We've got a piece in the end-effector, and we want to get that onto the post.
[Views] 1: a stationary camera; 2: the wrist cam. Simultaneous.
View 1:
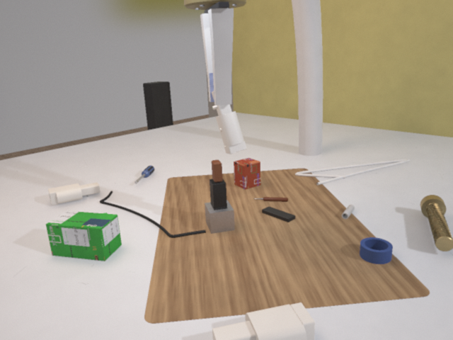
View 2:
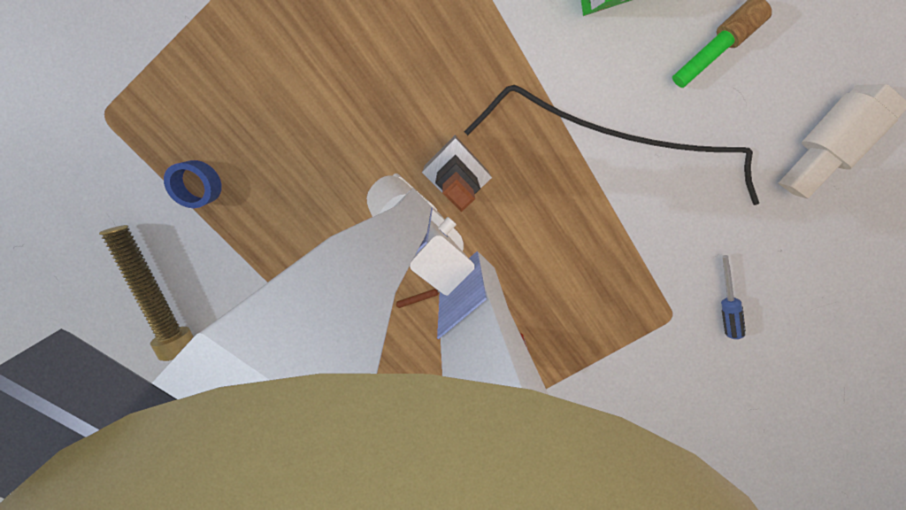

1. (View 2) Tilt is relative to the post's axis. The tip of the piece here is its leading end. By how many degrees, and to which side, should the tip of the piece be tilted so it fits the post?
17° to the right
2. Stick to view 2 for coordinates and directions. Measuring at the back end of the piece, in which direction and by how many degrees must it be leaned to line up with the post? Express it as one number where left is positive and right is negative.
+17°
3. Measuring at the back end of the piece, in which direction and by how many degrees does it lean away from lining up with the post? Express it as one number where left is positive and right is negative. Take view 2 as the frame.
-17°
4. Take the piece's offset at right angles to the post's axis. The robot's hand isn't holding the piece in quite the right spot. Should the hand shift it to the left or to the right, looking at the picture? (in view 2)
It should shift it to the right.
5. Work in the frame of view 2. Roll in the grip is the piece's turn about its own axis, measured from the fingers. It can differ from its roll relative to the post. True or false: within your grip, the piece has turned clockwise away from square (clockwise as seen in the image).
False
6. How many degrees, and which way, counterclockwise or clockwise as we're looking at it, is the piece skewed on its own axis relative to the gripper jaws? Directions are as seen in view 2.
2 degrees counterclockwise
